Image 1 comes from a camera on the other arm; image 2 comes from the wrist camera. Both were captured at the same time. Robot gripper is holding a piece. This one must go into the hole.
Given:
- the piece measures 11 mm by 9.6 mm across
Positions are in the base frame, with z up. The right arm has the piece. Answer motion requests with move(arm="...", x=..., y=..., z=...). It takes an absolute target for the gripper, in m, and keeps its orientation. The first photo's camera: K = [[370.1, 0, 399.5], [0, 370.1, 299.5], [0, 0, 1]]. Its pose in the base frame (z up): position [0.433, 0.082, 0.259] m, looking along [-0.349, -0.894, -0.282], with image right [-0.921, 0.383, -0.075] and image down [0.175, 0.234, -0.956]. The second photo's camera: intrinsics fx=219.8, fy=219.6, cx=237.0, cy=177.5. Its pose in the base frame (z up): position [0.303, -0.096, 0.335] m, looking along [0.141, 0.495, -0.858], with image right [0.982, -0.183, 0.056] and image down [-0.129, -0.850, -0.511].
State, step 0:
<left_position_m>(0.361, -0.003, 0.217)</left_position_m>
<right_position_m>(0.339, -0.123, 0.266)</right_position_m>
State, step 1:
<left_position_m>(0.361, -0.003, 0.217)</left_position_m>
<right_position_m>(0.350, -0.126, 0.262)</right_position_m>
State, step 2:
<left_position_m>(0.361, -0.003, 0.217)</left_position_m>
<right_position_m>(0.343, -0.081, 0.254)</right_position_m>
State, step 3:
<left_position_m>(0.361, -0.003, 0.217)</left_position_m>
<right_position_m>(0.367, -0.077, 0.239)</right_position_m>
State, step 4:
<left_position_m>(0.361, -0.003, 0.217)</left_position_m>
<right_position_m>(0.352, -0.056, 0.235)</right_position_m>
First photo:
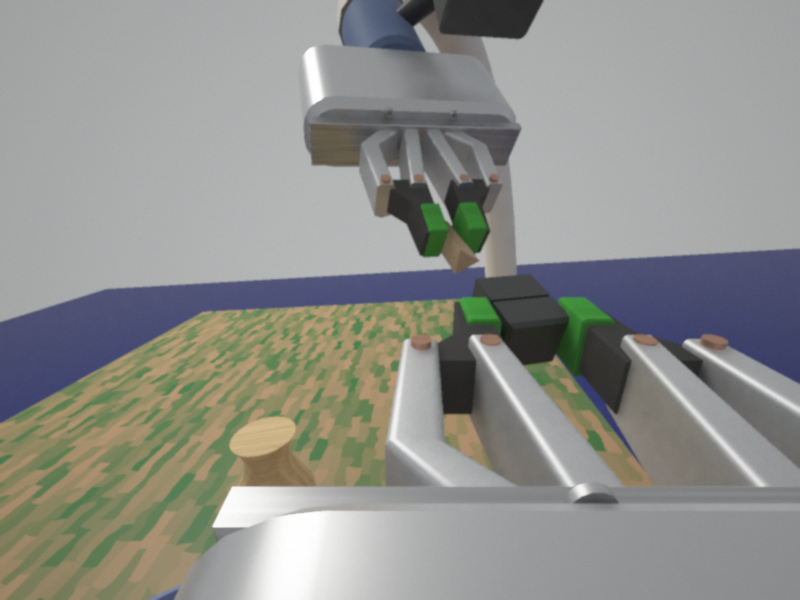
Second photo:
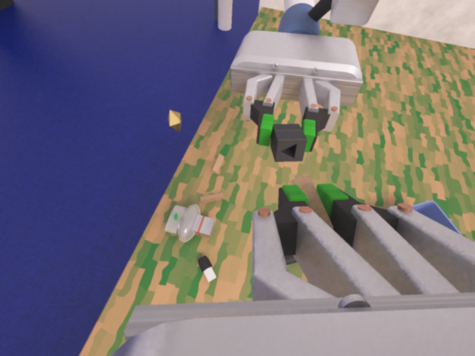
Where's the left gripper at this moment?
(0.361, -0.003, 0.217)
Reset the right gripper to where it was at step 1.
move(arm="right", x=0.350, y=-0.126, z=0.262)
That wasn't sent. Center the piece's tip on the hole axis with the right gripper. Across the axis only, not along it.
move(arm="right", x=0.352, y=-0.055, z=0.237)
